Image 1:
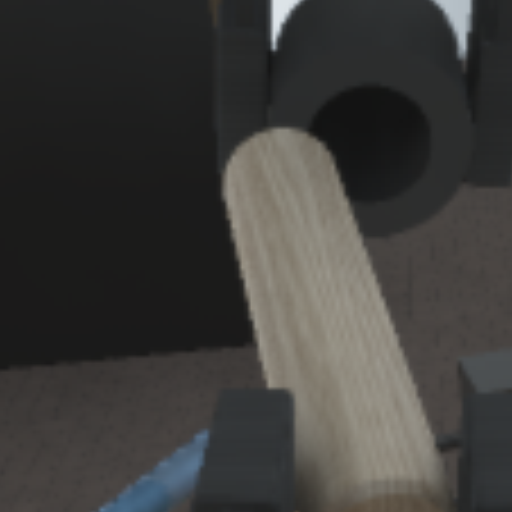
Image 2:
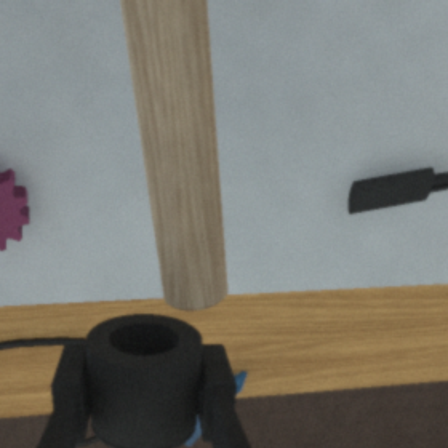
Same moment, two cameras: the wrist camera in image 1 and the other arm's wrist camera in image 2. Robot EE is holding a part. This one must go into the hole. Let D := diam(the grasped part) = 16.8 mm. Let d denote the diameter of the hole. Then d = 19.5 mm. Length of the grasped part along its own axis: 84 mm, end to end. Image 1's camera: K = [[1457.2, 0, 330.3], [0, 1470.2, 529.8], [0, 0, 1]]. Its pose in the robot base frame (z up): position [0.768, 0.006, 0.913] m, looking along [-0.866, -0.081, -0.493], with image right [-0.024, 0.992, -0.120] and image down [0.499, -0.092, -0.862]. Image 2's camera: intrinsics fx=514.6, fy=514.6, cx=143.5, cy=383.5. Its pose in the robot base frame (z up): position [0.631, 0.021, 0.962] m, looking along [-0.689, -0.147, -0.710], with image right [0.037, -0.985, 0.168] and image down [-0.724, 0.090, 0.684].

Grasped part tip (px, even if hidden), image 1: [279, 178]
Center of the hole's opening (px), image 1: [369, 145]
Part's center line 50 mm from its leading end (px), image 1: [333, 365]
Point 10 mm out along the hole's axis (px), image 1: [370, 176]
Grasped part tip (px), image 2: [196, 298]
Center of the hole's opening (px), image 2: [144, 338]
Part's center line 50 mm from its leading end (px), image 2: [172, 80]
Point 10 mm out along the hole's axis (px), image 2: [144, 304]
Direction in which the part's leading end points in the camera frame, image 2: [0.16, 0.82, 0.55]
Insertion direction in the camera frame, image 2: [0.00, 0.84, 0.54]
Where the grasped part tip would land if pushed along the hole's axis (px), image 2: [193, 338]
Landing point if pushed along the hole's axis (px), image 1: [281, 142]

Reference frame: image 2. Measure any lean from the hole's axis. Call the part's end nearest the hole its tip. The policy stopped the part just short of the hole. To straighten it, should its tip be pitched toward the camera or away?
Its tip should be pitched toward the camera.

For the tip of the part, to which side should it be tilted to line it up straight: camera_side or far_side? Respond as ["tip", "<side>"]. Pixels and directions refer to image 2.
["tip", "camera_side"]

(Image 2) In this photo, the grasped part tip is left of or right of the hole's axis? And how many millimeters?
Right, 13.6 mm

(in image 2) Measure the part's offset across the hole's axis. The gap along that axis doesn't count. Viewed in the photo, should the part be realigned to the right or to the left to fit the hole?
Left

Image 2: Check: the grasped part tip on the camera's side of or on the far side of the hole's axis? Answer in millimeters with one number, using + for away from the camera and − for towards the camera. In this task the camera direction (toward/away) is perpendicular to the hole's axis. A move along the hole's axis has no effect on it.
+0.9

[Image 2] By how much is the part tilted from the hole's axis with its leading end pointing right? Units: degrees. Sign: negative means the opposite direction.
+9

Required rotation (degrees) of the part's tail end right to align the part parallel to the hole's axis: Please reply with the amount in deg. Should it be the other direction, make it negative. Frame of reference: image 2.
+9
